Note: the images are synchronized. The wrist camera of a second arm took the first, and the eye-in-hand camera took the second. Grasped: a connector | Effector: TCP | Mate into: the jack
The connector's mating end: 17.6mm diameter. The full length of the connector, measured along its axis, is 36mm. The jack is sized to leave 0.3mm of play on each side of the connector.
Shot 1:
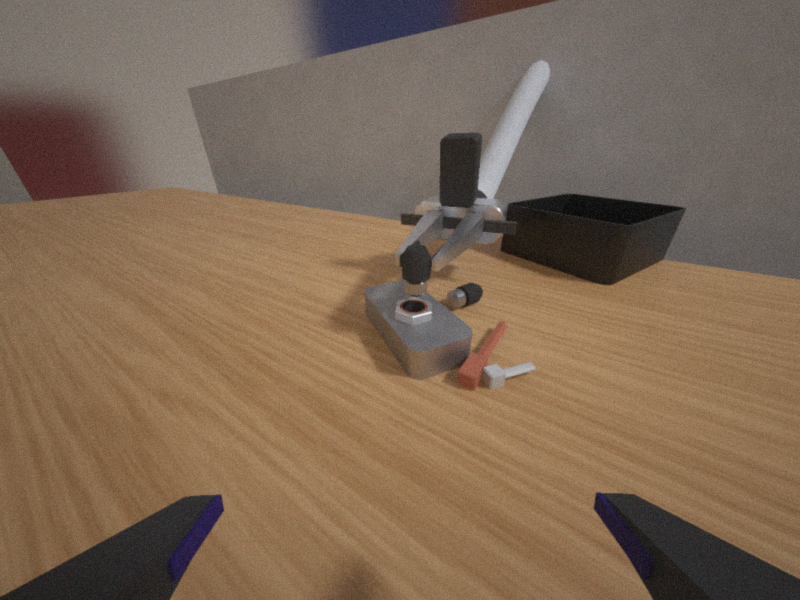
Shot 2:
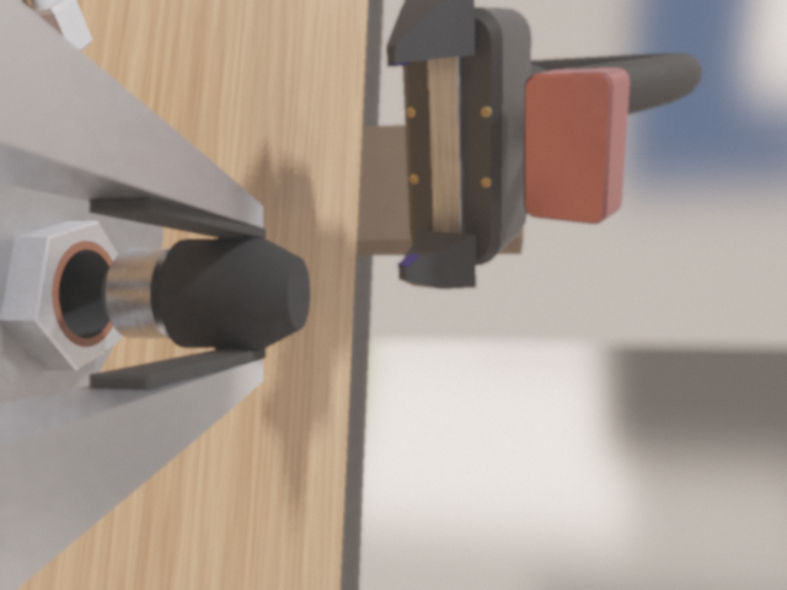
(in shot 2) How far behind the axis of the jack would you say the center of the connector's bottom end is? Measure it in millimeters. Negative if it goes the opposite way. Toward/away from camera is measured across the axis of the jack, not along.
-3.9
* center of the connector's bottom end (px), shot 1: (415, 293)
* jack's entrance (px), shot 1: (413, 306)
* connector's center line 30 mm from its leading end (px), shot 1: (416, 255)
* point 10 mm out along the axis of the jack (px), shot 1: (413, 294)
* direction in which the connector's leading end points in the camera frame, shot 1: [0.01, 0.88, 0.48]
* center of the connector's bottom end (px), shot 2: (120, 293)
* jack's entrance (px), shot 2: (88, 293)
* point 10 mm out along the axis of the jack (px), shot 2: (133, 293)
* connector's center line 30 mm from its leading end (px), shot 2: (266, 293)
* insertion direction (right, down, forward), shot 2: [-0.99, 0.00, 0.17]
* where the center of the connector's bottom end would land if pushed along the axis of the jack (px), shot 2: (76, 293)
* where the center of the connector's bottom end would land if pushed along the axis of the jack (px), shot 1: (415, 304)
